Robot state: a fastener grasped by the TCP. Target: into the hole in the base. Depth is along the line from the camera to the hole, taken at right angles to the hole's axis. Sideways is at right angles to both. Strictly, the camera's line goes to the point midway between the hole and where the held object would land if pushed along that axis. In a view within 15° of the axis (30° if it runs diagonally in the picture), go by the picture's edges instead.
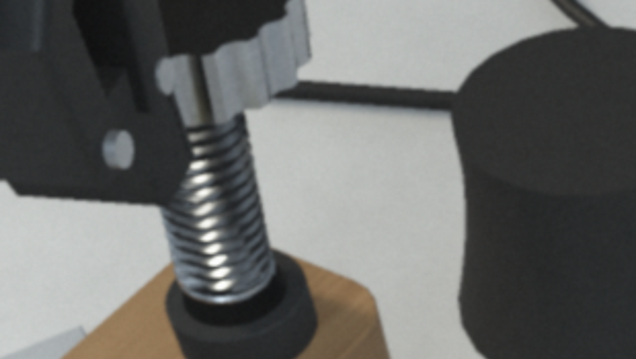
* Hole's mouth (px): (235, 290)
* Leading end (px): (226, 274)
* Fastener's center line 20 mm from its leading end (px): (204, 175)
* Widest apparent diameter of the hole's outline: 107 px
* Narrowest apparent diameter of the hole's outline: 68 px
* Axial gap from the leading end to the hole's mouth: 3 mm
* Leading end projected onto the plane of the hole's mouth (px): (231, 288)
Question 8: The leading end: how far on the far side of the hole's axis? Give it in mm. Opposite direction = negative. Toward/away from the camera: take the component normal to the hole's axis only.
+1
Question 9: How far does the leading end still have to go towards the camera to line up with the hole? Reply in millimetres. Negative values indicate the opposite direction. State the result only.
+1
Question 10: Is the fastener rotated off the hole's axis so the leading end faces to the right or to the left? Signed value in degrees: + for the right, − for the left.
-5
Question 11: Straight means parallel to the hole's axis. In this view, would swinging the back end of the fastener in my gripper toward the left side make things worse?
No
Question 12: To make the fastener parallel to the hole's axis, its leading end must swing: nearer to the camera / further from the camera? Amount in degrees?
0°
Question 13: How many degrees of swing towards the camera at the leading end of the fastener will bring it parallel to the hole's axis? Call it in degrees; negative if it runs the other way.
0
